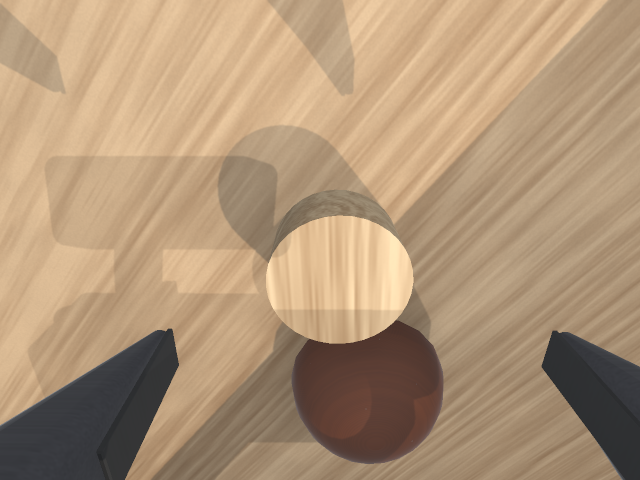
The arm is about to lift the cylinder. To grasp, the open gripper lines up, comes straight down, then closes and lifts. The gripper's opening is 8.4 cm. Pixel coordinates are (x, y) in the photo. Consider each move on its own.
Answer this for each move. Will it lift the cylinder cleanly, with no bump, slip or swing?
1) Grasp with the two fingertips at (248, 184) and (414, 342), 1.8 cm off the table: Yes
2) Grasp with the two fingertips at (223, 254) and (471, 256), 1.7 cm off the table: Yes
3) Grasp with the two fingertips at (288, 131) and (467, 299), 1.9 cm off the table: No
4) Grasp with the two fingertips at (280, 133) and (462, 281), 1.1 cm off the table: No
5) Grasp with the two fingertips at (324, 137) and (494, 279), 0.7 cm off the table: No
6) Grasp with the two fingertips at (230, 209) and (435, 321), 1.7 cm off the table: Yes
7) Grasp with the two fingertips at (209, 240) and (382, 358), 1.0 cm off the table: No
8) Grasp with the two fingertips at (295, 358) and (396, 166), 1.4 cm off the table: Yes
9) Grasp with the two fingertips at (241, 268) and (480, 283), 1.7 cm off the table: Yes
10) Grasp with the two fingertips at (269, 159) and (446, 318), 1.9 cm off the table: Yes
